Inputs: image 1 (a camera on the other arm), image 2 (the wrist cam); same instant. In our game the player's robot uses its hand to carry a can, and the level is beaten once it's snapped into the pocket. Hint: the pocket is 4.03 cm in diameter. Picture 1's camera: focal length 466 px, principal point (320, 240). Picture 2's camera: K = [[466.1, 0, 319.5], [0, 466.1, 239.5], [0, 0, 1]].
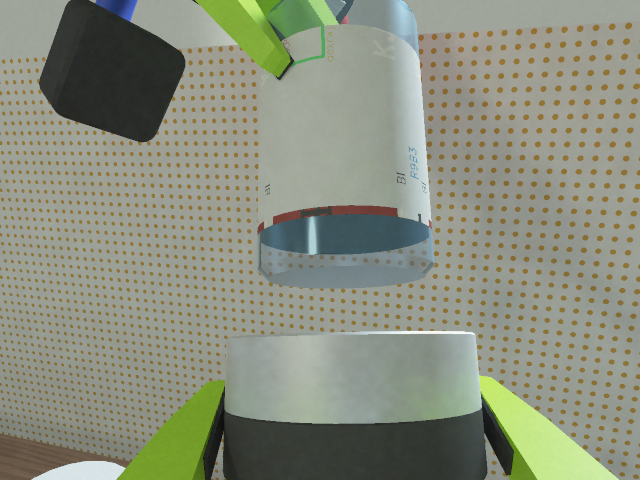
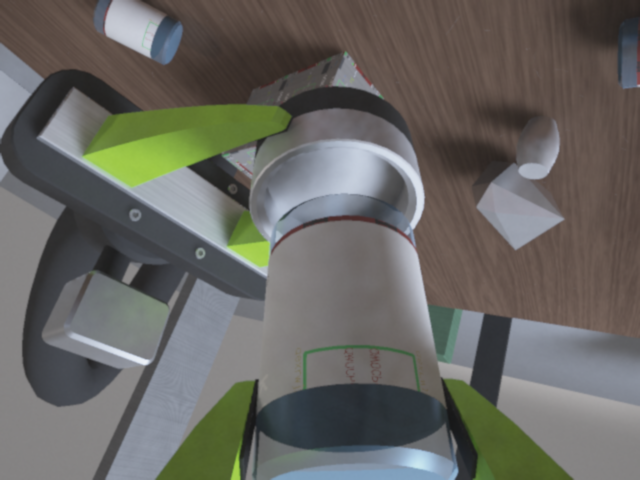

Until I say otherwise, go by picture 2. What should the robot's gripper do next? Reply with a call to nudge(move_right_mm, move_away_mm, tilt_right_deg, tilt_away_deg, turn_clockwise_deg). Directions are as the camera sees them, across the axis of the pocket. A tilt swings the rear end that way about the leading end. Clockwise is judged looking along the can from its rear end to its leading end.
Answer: nudge(-0.9, 1.1, 0, 0, 0)
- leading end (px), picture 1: (345, 279)
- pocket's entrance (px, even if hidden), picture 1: (349, 335)
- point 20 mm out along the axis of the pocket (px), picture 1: (346, 238)
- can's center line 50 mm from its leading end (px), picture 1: (339, 66)
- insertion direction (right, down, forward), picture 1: [0.02, 0.97, -0.23]
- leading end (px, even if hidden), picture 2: (341, 239)
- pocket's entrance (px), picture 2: (336, 210)
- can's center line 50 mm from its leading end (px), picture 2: (352, 439)
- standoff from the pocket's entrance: 12 mm
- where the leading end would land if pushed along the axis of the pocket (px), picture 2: (339, 207)
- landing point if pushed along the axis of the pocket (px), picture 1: (346, 335)
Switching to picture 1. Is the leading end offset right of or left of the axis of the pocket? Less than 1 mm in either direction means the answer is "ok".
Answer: ok
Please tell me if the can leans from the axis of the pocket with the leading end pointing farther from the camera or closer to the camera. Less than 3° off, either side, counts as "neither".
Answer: neither
